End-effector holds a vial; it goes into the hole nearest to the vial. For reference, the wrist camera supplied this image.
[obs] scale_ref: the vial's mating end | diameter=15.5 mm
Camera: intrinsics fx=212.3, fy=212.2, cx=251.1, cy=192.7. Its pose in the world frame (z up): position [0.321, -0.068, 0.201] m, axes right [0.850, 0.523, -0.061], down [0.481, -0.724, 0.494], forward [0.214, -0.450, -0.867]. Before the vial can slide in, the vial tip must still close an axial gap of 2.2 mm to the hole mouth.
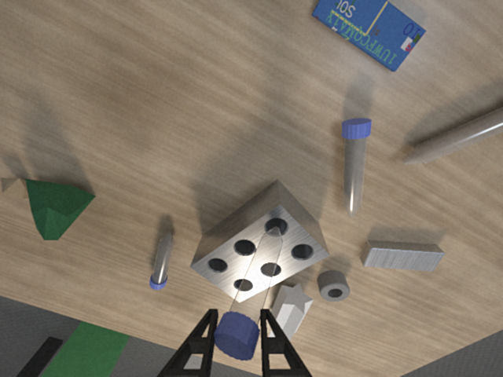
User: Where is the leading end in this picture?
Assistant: [276, 228]

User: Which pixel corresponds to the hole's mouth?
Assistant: [276, 227]

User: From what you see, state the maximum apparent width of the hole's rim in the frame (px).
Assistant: 22

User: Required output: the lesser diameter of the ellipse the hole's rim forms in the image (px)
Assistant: 17

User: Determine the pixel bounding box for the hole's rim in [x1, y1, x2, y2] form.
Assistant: [265, 218, 287, 235]

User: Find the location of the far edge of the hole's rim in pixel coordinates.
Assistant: [276, 235]

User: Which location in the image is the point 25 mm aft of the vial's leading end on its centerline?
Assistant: [268, 251]

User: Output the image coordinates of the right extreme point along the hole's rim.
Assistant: [287, 227]

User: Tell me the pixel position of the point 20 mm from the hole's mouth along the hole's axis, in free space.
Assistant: [277, 245]

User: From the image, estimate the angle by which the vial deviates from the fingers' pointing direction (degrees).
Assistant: 19

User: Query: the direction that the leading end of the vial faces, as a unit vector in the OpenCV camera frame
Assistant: [0.32, -0.47, 0.82]

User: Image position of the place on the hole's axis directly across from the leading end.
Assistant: [276, 229]

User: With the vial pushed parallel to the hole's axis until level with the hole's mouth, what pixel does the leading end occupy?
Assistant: [276, 226]

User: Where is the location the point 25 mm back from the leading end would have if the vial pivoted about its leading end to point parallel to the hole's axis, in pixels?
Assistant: [278, 252]

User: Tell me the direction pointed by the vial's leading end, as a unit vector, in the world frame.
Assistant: [0.23, 0.14, -0.96]

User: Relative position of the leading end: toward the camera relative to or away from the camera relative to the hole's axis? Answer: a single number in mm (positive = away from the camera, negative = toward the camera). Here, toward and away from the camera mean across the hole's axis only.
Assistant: -0.6

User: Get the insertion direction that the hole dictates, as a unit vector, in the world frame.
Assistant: [0.00, 0.00, -1.00]

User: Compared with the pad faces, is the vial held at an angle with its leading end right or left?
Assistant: right
